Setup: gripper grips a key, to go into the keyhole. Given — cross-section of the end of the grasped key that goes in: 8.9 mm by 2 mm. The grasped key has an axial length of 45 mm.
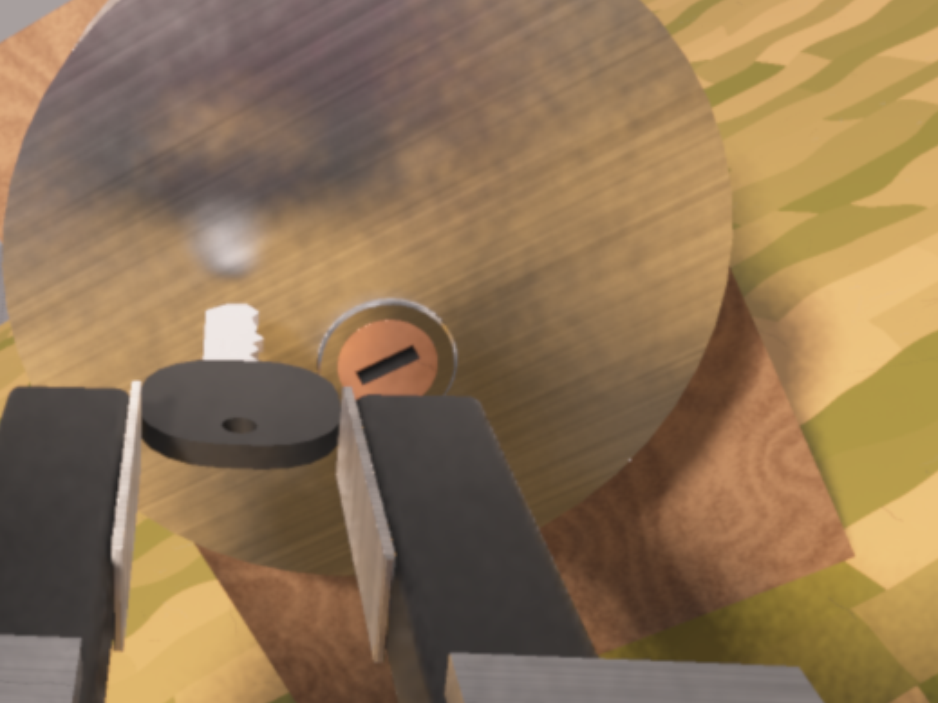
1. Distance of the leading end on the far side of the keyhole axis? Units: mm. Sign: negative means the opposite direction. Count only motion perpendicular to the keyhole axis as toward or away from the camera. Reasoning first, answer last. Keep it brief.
Leading end at [237, 310], keyhole at [387, 365]
Gap along the axis ≈ 6.7 mm
Pushed straight in, it lands at [236, 293]
Its miss has a component of 98.1 px nearer to the camera
Scale that way ≈ 6.09 px/mm
Offset = 98.1 / 6.09 = 16.1 mm
Final answer: -16.1
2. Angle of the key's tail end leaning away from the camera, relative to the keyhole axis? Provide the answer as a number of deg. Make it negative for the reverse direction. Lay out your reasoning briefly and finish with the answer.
If it were straight, the key would be seen about 22° from end-on
It's seen about 21° from end-on
Its tail end leans 22 - 21 = 1° nearer to the camera, so its leading end points further from the camera
Final answer: -1
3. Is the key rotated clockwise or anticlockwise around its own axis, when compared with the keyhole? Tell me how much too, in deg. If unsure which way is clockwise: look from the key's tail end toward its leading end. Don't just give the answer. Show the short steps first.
Across its leading end, its midline runs from [228, 310] to [246, 310]
Matched to the keyhole, that would run from [229, 314] to [245, 306]
So it's rolled about 30° clockwise
Final answer: 30° clockwise
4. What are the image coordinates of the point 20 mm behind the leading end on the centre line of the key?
[238, 365]
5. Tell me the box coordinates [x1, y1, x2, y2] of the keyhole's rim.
[354, 344, 420, 385]
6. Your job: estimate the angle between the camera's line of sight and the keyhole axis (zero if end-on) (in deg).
26
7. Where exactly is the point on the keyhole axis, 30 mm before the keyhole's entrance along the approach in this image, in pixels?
[419, 463]
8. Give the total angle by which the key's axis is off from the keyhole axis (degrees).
2
